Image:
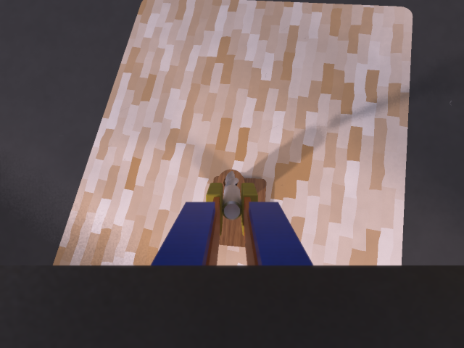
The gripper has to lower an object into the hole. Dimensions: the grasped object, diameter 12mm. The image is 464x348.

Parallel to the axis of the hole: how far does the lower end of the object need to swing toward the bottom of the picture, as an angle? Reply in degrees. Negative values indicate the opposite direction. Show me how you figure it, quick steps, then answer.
Lower end at (232, 177)
50 mm back along its center line: (232, 192)
If it were straight, that would be at (223, 161)
The difference has a component of 29.2 px toward the bottom of the picture
At about 1.31 px/mm, that's 29.2 / 1.31 = 22.3 mm
Its back end leans asin(22.3 / 50) = 26° that way, so its lower end points toward the top of the picture
Answer: +26
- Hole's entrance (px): (230, 182)
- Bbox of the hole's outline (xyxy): [223, 175, 237, 189]
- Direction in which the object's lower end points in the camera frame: [0.00, -0.21, 0.98]

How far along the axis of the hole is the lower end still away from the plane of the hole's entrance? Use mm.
Unclear from nearly end-on: roughly 1 to 27 mm. A look from the side would settle it.
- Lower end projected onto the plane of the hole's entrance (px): (233, 179)
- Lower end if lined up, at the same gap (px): (228, 179)
